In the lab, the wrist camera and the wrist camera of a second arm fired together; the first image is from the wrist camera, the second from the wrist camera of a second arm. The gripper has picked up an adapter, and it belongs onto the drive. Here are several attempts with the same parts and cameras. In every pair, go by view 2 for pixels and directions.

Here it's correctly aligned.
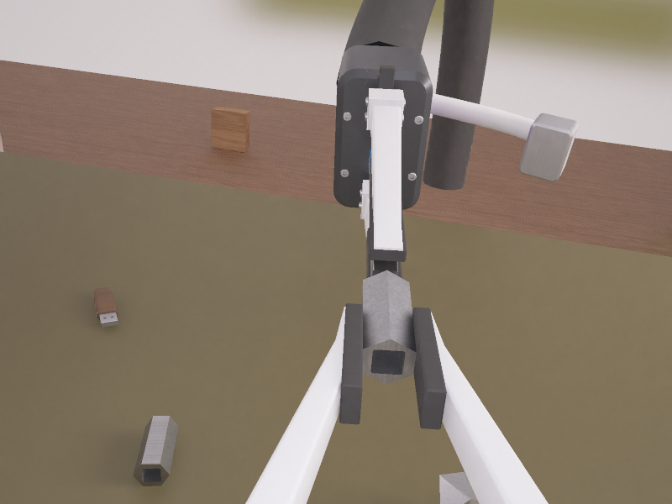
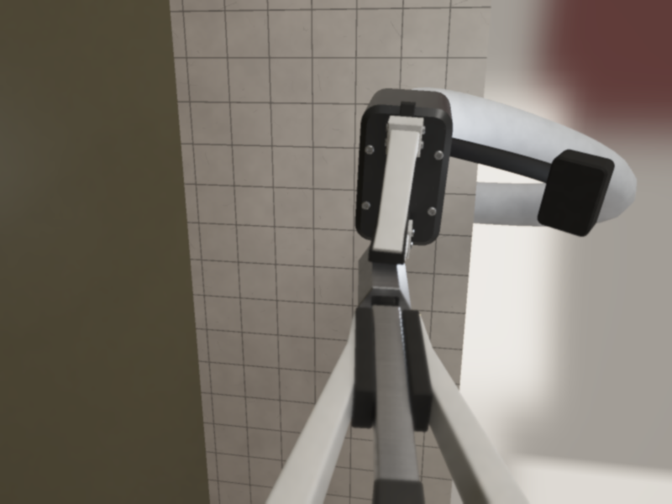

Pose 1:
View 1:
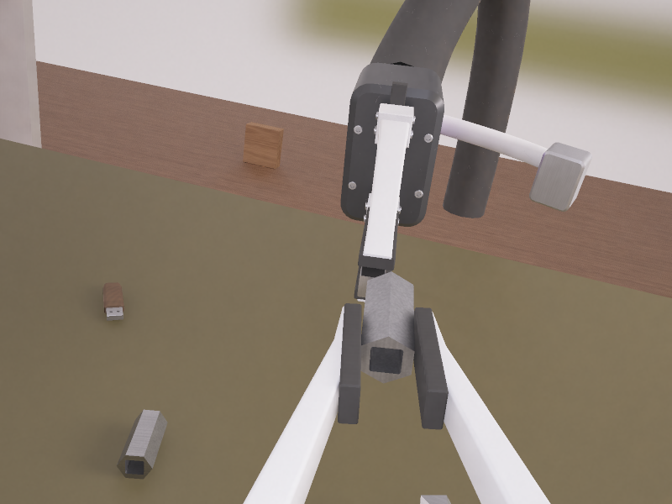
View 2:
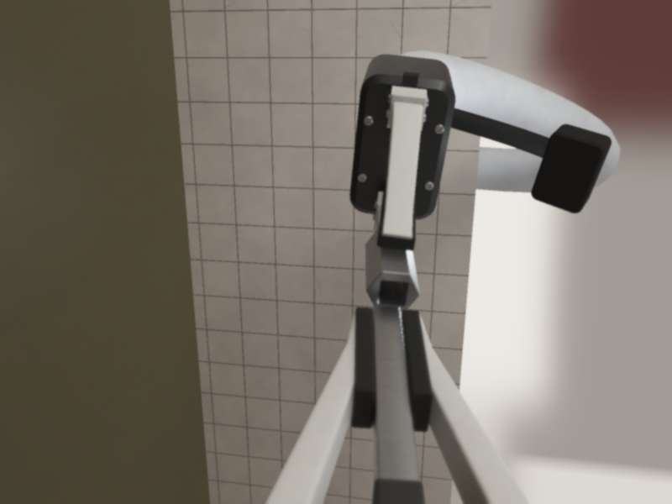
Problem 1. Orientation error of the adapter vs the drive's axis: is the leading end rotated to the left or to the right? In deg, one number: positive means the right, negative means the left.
0

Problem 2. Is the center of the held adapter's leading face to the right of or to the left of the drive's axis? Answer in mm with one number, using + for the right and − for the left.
3.4

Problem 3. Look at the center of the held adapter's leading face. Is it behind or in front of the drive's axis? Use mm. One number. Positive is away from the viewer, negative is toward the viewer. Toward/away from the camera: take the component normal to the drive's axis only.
-6.4

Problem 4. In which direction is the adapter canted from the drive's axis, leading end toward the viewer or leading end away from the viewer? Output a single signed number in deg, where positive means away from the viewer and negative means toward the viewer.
1
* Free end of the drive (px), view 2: (385, 317)
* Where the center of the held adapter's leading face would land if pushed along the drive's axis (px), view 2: (393, 301)

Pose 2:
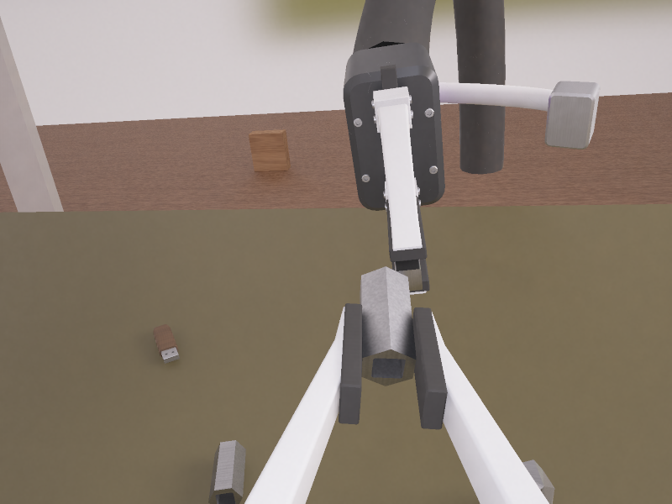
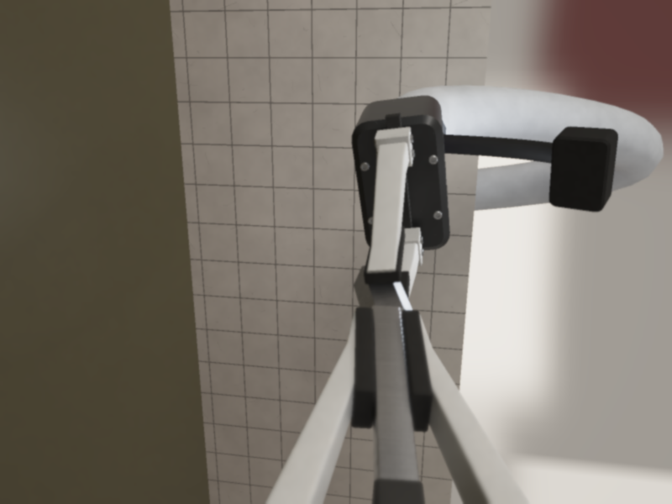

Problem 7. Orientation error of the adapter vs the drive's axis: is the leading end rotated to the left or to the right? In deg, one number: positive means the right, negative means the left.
9

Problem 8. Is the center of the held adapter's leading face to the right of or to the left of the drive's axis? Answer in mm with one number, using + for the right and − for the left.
2.6

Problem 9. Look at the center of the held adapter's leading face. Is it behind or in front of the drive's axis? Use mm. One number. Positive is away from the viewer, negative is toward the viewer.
9.6

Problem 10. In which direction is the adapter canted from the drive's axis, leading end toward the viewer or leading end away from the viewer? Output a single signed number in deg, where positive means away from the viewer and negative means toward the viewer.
1
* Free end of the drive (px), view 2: (385, 317)
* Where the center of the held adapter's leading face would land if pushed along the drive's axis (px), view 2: (394, 340)

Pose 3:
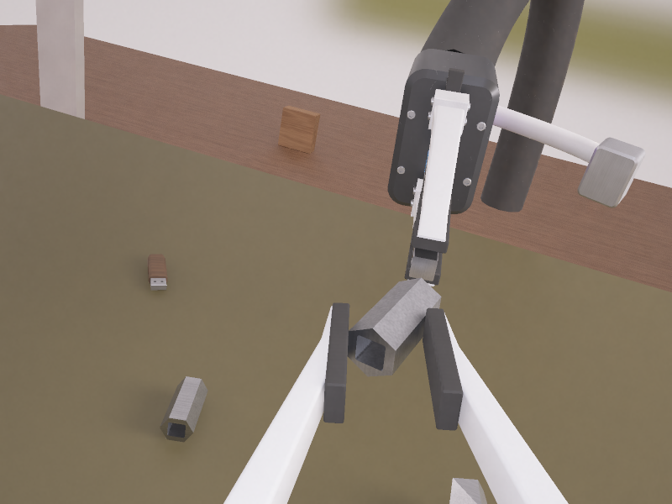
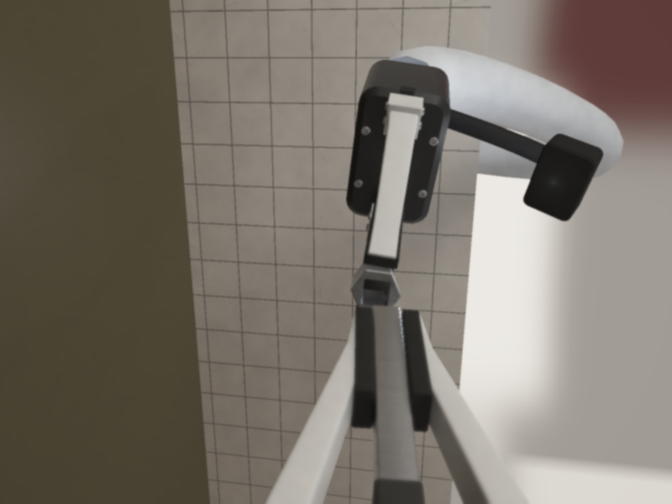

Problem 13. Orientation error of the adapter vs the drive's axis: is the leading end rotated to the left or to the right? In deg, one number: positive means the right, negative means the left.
1

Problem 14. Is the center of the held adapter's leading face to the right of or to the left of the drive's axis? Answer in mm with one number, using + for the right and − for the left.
-2.8

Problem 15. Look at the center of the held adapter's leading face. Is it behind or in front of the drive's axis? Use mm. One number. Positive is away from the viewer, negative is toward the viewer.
-0.3

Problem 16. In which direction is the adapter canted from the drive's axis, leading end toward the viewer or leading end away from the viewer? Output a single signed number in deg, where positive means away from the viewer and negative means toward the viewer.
-20
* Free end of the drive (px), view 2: (385, 317)
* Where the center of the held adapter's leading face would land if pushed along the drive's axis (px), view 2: (376, 317)
